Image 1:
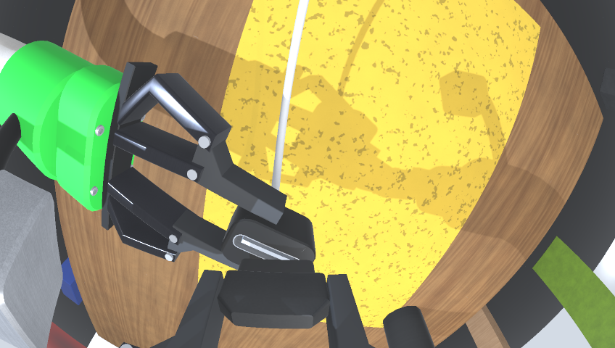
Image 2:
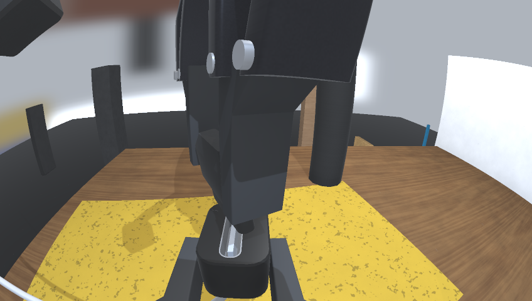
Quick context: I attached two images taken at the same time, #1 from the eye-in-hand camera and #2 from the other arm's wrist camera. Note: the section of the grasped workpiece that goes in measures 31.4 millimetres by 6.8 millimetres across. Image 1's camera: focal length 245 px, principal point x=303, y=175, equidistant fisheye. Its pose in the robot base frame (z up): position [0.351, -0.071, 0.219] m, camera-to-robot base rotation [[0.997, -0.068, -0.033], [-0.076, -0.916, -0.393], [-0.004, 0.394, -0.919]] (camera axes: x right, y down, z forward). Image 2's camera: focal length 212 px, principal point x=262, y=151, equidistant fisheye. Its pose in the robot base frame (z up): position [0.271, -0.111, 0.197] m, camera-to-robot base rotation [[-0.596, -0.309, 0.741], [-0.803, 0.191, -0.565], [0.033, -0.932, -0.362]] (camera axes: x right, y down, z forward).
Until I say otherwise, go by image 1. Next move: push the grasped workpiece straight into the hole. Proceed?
No. Swing the grasped workpiece's tail end 9° farther from the camera, pivoting on its leading end. Twist it 29° clockwise, as seen from its tail end. Shift the grasped workpiece 4.5 mm left and 1.2 mm closer to the camera. Then push it straight in.
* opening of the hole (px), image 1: x=267, y=253
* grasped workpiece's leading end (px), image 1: x=276, y=265
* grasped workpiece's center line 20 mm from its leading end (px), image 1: x=274, y=297
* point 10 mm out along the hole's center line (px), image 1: x=265, y=269
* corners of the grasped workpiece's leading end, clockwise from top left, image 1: x=240, y=257, x=314, y=259, x=313, y=272, x=241, y=270
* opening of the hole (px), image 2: x=233, y=228
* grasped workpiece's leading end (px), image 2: x=232, y=210
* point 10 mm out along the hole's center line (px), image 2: x=232, y=208
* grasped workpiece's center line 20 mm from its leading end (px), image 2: x=222, y=168
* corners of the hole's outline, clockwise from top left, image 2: x=228, y=207, x=244, y=207, x=239, y=257, x=218, y=256
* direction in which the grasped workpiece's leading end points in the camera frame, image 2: [0.11, 0.91, 0.39]
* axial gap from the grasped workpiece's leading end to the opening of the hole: 5.8 mm
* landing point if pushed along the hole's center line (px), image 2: x=232, y=221
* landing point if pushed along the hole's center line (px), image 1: x=277, y=256

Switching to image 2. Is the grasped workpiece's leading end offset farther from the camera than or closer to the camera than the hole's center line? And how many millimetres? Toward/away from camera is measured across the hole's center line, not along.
4.7 mm farther

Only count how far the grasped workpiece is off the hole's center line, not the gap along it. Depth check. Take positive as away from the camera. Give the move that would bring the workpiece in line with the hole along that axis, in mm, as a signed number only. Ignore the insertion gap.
-4.7
